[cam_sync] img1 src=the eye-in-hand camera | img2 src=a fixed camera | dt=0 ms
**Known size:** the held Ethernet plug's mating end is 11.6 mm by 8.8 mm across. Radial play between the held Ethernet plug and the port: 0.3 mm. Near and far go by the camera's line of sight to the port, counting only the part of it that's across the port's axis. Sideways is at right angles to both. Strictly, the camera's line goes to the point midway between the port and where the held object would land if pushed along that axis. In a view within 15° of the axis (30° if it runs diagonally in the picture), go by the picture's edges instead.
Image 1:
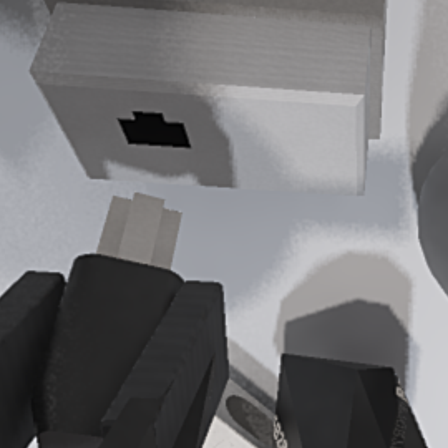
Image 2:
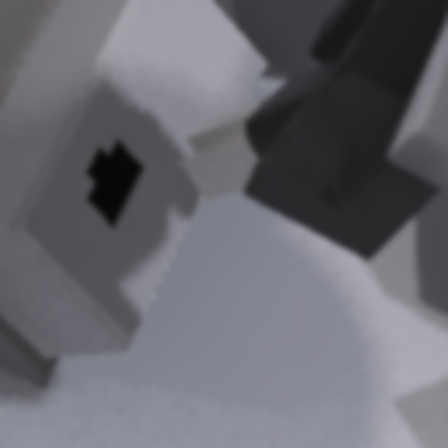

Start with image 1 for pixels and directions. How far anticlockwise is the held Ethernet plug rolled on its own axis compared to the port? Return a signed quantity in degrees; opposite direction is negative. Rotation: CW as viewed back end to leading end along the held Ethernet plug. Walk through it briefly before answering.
Across its leading end, its midline runs from (111, 206) to (179, 223)
Matched to the port, that would run from (112, 214) to (179, 215)
So it's rolled about 21° clockwise
Final answer: -21
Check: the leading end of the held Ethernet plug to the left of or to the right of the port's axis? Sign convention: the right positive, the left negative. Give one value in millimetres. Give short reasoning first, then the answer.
Leading end at (146, 215), port at (155, 133)
Gap along the axis ≈ 17.9 mm
Pushed straight in, it lands at (166, 137)
Its miss has a component of 11.9 px to the right
Scale that way ≈ 5.71 px/mm
Offset = 11.9 / 5.71 = 2.1 mm
Final answer: +2.1
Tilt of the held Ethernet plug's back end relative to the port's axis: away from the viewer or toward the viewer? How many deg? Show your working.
If it were straight, the held Ethernet plug would be seen about 58° from end-on
It's seen about 49° from end-on
Its back end leans 58 - 49 = 9° toward the viewer, so its leading end points away from the viewer
Final answer: toward, 9°
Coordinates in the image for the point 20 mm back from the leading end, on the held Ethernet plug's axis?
(123, 306)
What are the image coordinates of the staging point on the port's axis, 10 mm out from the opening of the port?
(143, 175)
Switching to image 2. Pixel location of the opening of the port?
(115, 183)
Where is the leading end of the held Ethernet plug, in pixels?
(214, 163)
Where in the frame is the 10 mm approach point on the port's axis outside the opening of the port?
(164, 175)
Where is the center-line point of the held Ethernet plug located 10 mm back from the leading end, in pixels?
(264, 144)
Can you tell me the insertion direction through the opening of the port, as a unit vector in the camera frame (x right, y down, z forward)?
[-0.60, 0.09, 0.80]
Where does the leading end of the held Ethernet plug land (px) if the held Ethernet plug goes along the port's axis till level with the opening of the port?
(124, 178)
